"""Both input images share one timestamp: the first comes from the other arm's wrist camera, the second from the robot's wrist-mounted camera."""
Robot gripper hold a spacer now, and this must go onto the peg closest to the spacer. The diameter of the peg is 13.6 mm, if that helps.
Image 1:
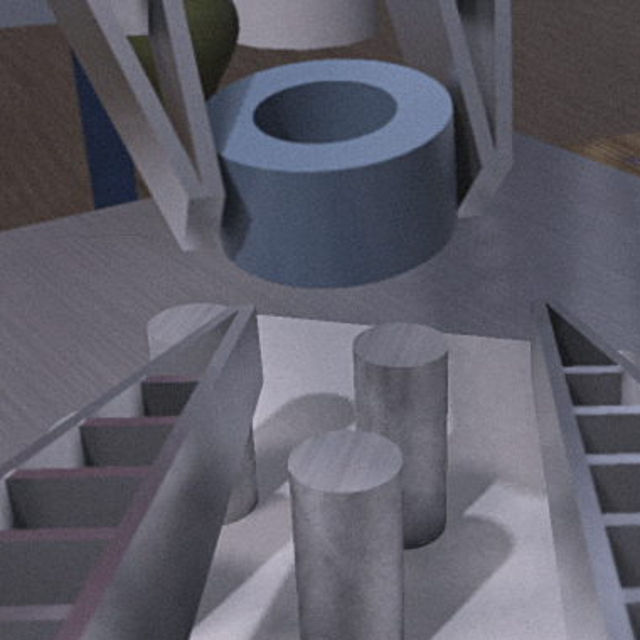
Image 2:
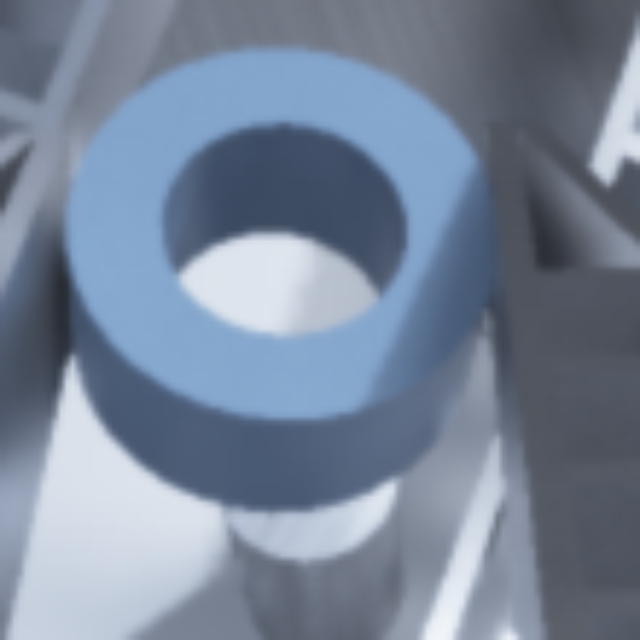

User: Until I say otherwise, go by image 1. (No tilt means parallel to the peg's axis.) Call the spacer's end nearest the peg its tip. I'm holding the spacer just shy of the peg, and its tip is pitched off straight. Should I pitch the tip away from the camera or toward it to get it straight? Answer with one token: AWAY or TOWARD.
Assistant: TOWARD

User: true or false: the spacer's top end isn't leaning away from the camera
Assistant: true

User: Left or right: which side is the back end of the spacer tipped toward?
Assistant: Left

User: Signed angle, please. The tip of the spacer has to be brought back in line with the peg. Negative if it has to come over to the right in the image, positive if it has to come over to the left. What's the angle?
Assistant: 4°

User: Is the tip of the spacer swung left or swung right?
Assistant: It's swung right.

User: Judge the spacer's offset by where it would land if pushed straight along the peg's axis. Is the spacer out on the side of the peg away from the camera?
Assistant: Yes
